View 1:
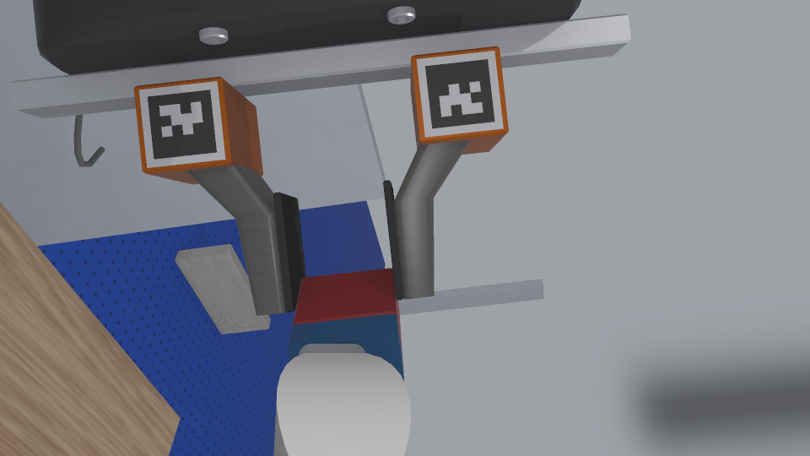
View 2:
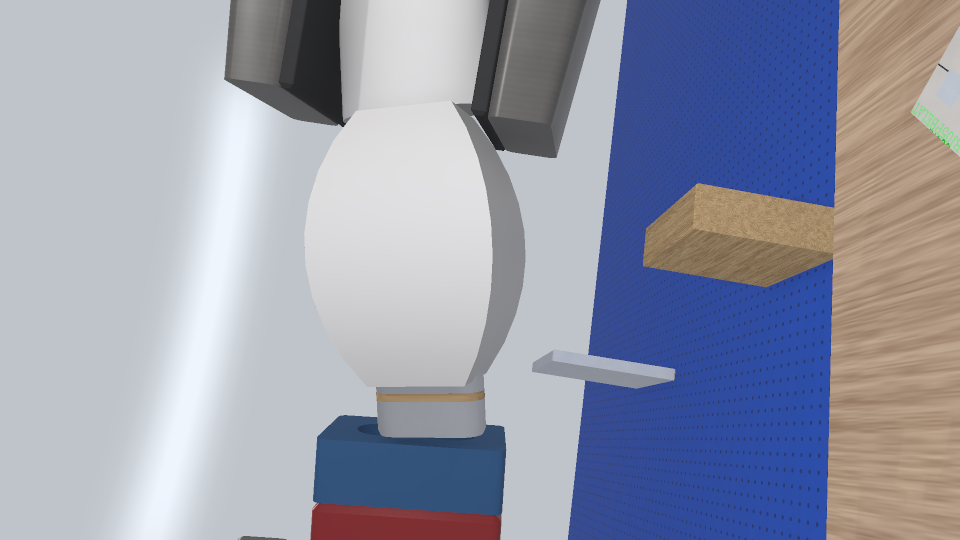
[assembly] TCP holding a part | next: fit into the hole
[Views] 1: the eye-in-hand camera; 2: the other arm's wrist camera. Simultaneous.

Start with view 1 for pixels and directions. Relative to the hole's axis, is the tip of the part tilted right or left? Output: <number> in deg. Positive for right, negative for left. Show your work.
Tip at x=332, y=352
20 mm back along its center line: x=339, y=438
If it were straight, that would be at x=324, y=439
The difference has a component of 14.8 px right
At about 6.7 px/mm, that's 14.8 / 6.7 = 2.2 mm
Its back end leans asin(2.2 / 20) = 6° that way, so its tip points left
=> -6

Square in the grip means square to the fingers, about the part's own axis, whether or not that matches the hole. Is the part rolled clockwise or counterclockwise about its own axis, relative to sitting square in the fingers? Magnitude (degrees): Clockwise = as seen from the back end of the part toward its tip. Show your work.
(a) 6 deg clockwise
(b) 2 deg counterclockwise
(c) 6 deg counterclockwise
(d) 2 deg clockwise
Across its tip, its midline runs from x=300, y=352 to x=362, y=352
Square in the fingers, that would run from x=300, y=355 to x=363, y=350
So it's rolled about 6° clockwise
=> a

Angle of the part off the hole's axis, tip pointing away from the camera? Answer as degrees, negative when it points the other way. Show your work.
If it were straight, the part would be seen about 40° from end-on
It's seen about 39° from end-on
Its back end leans 40 - 39 = 1° towards the camera, so its tip points away from the camera
=> 1

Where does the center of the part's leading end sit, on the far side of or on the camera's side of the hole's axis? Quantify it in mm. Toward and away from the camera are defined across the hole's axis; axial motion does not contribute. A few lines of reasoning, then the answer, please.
View 1: tip at x=332, y=352, hole at x=347, y=368
View 2: tip at x=431, y=433, hole at x=416, y=431
Let g be the gap along the axis, d the offset away from view 1's camera, and s the offset to the right in view 1
s ≈ -3.0 mm
In view 1 it looks -2.6 mm out along the axis: 0.66 g + 0.75 d + 0.01 s = -2.6
In view 2 it looks -0.1 mm out along the axis: 0.97 g + 0.22 d + 0.06 s = -0.1
Solving: g = 1.1 mm, d = -4.4 mm
=> camera's side, 4.4 mm

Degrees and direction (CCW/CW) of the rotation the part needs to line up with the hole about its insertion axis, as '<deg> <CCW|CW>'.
13 CCW

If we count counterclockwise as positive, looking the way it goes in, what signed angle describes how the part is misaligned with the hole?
-13°
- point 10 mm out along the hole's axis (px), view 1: x=345, y=408
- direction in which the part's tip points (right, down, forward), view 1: [-0.16, -0.46, 0.87]
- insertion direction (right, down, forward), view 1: [-0.05, -0.47, 0.88]
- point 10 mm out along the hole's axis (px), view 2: x=422, y=343
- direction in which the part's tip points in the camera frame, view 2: [0.05, 1.00, -0.01]
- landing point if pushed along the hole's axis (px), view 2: x=431, y=443
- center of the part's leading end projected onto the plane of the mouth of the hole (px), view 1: x=332, y=348

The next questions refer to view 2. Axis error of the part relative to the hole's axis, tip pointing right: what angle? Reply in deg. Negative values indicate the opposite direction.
6

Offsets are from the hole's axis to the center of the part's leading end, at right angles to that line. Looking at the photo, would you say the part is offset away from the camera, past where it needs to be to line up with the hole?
No

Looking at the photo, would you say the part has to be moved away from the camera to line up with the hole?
Yes
